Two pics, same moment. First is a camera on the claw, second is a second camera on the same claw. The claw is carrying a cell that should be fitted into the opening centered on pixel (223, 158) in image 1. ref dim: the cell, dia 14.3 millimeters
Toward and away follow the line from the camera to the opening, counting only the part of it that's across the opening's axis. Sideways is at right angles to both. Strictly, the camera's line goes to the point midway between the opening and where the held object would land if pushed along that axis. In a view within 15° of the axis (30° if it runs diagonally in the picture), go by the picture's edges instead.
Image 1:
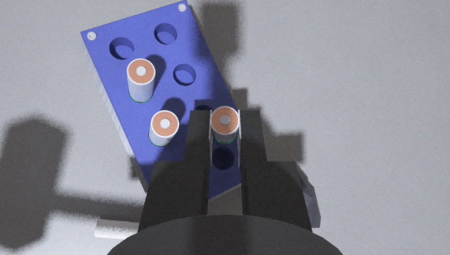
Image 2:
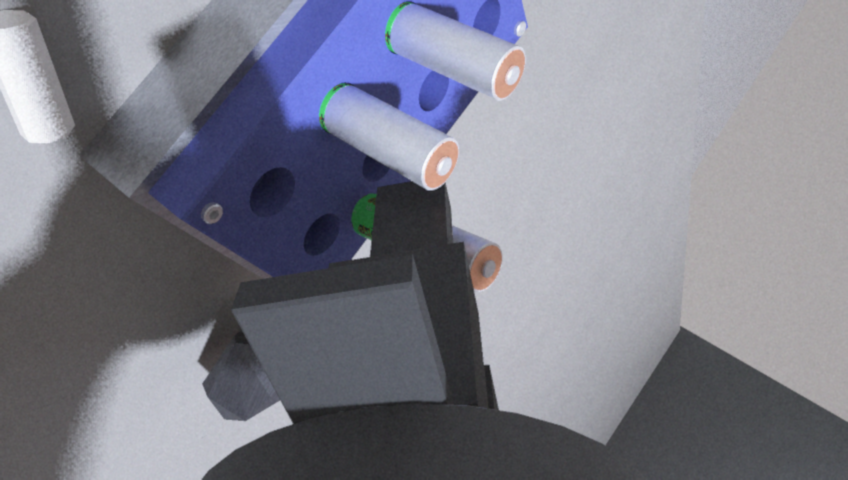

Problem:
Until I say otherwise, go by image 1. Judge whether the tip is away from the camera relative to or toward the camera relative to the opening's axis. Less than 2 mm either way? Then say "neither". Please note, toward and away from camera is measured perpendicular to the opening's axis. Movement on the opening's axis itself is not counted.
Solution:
away
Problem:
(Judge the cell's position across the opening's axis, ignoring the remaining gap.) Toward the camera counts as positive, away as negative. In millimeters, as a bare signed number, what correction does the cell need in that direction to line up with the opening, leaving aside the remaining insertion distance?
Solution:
7
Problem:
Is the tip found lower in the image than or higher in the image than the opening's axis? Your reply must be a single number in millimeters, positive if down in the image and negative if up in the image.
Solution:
-14
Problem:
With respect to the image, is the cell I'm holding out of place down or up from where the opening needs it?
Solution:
up
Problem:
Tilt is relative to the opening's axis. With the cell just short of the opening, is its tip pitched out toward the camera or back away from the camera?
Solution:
Back away from the camera
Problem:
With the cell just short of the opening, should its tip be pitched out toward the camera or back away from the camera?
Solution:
Out toward the camera
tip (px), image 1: [224, 132]
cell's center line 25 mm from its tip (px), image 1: [224, 127]
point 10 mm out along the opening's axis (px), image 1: [227, 157]
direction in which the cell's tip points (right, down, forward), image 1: [0.00, 0.14, 0.99]
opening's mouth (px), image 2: [322, 234]
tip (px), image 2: [368, 214]
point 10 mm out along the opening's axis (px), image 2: [344, 250]
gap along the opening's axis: 5 mm
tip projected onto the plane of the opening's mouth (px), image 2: [358, 208]
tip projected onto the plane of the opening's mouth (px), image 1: [223, 133]
